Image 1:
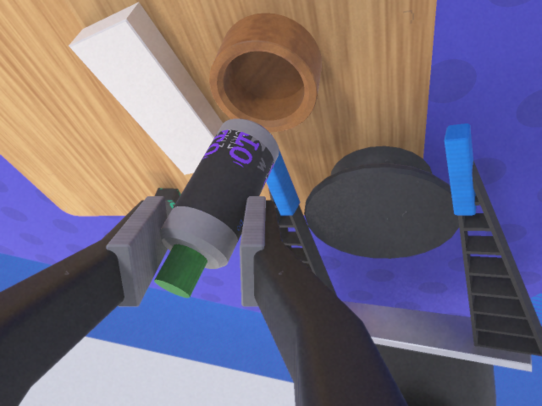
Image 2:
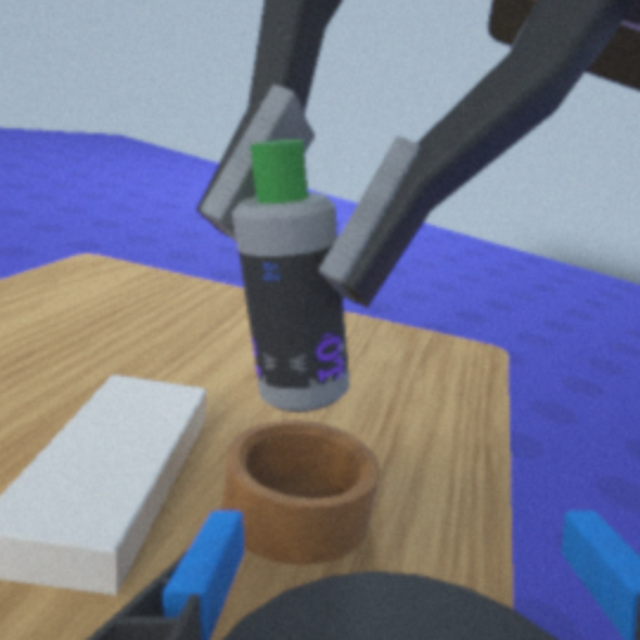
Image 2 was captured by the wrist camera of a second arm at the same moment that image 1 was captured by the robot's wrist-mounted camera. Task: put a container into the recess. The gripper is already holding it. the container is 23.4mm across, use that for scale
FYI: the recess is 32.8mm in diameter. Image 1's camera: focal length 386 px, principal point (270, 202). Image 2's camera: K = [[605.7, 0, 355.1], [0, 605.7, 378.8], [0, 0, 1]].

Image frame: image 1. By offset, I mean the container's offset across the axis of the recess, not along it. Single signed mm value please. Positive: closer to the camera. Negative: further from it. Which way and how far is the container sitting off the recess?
-4
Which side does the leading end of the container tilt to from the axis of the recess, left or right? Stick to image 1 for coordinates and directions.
right
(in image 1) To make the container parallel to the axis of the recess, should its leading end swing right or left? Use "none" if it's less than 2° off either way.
left
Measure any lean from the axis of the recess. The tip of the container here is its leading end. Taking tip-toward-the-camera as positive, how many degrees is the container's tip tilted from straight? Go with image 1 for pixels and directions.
9 degrees
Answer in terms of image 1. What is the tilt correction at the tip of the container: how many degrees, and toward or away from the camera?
9° away from the camera
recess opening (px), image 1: (262, 91)
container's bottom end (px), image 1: (251, 138)
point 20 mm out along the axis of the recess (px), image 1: (252, 126)
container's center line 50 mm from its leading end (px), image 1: (189, 256)
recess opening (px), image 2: (304, 458)
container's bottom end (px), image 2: (305, 394)
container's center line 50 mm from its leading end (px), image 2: (282, 195)
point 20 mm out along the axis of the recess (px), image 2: (313, 395)
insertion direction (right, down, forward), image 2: [-0.16, 0.89, 0.42]
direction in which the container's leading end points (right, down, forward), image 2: [0.07, 0.90, 0.43]
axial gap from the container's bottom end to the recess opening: 22 mm
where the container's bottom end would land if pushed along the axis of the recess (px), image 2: (296, 464)
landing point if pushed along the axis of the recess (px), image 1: (262, 100)
